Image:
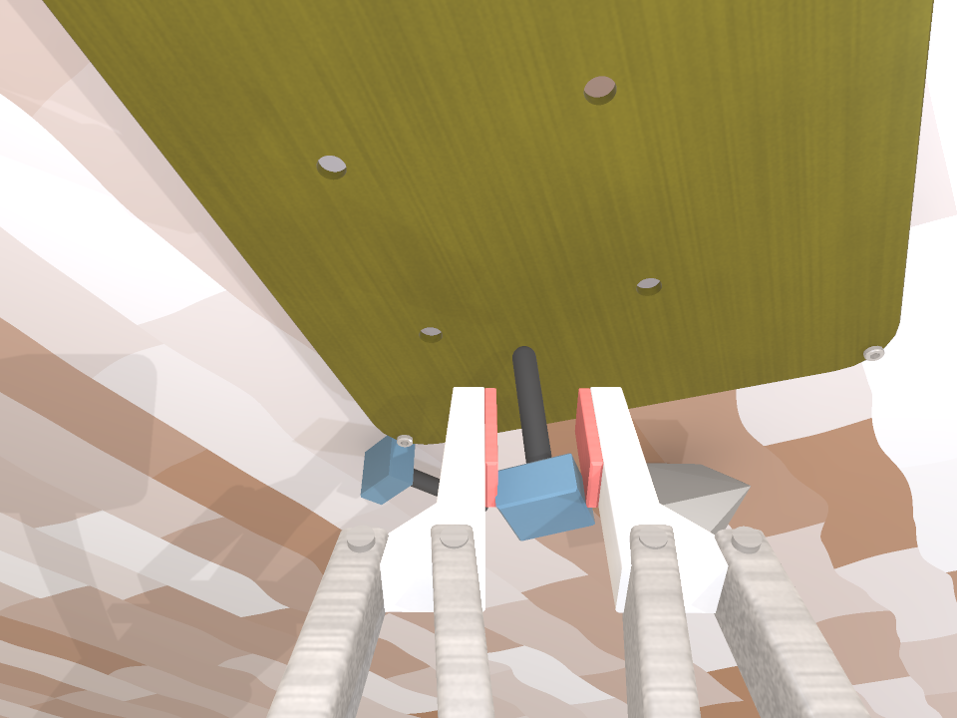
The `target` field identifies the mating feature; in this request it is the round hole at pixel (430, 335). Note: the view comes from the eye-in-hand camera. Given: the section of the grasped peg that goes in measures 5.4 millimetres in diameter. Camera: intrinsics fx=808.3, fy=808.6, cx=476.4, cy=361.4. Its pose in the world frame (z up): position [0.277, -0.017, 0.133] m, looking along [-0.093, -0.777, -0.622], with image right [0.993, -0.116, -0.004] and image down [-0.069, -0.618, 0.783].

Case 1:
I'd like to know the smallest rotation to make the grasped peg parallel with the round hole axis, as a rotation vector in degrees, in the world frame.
[0, -5, 0]
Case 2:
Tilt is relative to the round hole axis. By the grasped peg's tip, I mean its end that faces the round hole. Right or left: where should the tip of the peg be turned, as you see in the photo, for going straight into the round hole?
right
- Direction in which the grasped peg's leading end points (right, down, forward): [-0.08, -0.78, 0.62]
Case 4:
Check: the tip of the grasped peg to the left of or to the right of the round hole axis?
Right
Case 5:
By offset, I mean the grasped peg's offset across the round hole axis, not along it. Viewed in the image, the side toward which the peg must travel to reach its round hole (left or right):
Left
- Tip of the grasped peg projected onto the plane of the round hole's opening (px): [522, 329]
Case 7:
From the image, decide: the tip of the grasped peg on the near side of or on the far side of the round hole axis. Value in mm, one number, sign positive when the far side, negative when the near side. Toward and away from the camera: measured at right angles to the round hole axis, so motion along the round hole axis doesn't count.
-2.3
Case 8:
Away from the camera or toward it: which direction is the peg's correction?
Away from the camera.
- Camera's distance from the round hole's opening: 18.8 cm
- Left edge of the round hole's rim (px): [418, 335]
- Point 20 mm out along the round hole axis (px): [427, 405]
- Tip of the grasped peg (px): [522, 348]
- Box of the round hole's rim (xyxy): [418, 327, 442, 342]
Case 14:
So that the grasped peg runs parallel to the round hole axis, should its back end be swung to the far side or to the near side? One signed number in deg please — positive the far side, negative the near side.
0
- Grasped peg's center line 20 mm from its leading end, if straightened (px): [525, 422]
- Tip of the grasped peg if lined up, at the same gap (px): [429, 354]
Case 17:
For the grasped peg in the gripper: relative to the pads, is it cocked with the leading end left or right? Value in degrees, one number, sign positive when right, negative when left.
-5
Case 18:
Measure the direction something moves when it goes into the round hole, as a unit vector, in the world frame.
[0.00, 0.00, -1.00]
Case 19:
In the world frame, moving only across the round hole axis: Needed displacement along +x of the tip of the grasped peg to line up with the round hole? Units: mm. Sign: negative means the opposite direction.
-21.3
